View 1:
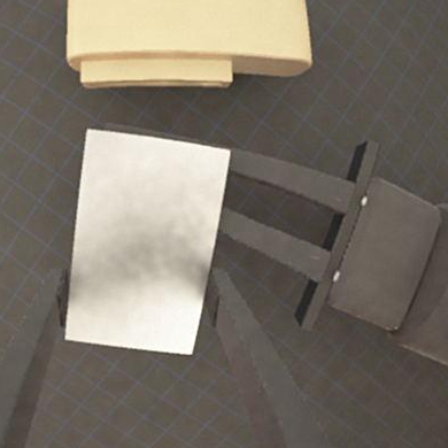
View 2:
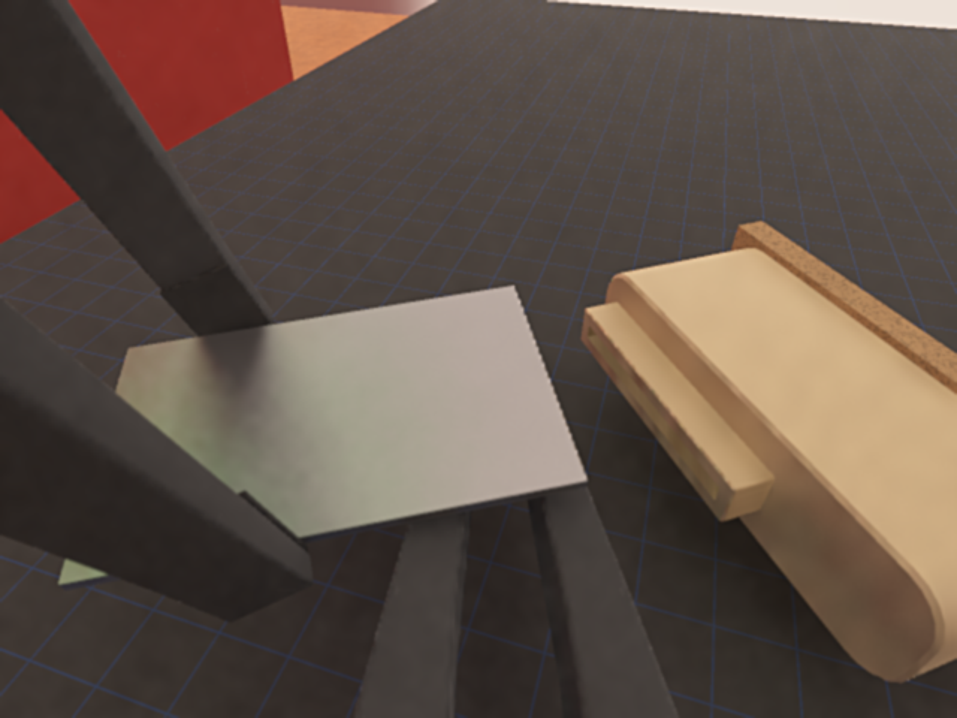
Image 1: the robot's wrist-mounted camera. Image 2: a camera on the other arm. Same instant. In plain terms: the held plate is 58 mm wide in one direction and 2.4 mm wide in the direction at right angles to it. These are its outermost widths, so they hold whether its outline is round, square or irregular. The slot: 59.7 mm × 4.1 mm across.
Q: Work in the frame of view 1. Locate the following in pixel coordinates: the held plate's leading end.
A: (159, 138)

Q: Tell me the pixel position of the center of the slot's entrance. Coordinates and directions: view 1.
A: (156, 83)

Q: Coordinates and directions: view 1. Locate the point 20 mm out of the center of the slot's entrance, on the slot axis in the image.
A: (157, 125)

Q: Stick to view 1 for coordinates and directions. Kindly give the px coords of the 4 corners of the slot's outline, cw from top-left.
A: (90, 83), (223, 83), (221, 85), (91, 86)

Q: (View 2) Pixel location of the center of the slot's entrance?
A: (643, 401)

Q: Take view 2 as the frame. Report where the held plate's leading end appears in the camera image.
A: (545, 372)

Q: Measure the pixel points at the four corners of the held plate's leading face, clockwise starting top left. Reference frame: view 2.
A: (514, 286), (587, 479), (586, 487), (514, 293)

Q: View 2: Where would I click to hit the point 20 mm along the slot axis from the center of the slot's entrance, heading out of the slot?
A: (570, 420)

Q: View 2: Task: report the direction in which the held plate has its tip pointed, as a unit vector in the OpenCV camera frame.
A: [0.98, -0.17, 0.10]

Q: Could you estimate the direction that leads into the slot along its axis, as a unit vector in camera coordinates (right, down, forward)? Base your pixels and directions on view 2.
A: [0.94, -0.21, 0.26]

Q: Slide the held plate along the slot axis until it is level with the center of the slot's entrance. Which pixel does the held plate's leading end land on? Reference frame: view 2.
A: (659, 345)

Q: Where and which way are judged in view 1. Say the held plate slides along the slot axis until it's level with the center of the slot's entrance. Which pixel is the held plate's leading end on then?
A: (158, 71)

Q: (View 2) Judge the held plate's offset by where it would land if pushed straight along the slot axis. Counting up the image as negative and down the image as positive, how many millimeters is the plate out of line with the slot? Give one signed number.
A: -12 mm

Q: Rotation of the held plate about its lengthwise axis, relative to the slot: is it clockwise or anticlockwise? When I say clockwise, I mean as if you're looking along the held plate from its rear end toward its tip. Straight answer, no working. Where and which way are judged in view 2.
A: clockwise

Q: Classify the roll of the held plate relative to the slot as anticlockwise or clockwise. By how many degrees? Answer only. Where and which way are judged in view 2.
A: clockwise, 4.1°

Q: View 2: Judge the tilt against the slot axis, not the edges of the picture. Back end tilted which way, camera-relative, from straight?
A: Away from the camera.

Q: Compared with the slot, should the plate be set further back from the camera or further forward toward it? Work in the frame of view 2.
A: Further back

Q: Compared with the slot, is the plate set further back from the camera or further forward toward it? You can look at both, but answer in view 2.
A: Further forward

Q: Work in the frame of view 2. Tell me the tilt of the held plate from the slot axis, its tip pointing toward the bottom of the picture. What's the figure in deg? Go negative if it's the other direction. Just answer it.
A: 3.6

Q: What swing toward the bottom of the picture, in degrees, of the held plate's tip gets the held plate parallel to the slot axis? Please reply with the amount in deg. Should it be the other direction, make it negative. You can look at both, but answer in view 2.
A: -3.6
